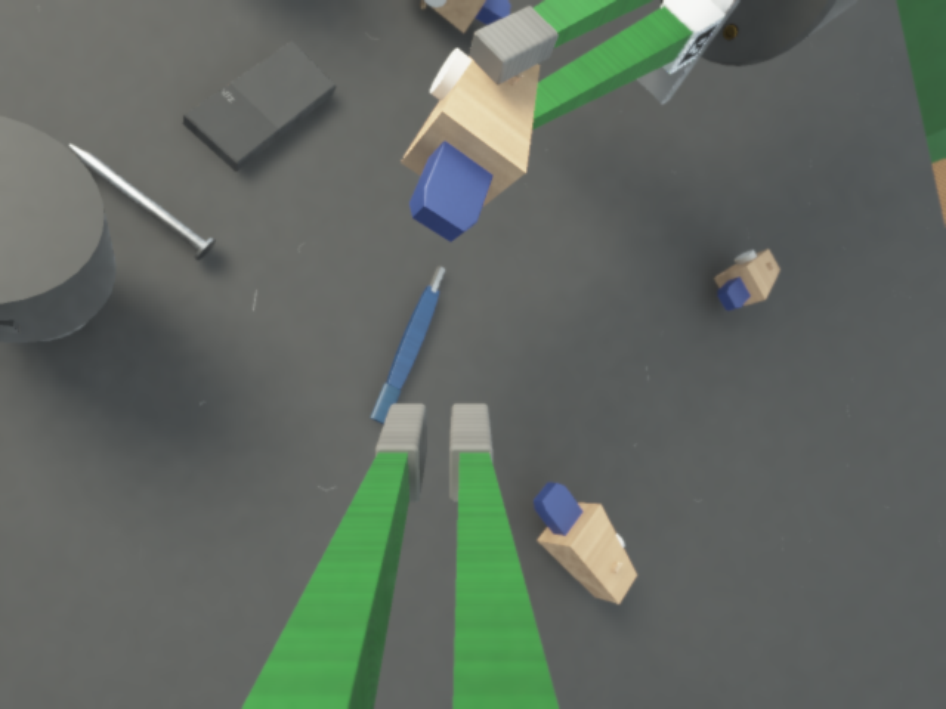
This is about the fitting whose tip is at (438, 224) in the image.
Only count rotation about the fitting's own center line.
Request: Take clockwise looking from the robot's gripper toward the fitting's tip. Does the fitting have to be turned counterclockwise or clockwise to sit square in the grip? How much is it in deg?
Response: Clockwise, 20.1°
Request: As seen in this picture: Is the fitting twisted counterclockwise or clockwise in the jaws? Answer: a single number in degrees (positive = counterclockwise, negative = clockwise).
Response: -20.1
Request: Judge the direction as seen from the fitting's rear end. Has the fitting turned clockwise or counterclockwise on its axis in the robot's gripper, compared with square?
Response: Counterclockwise
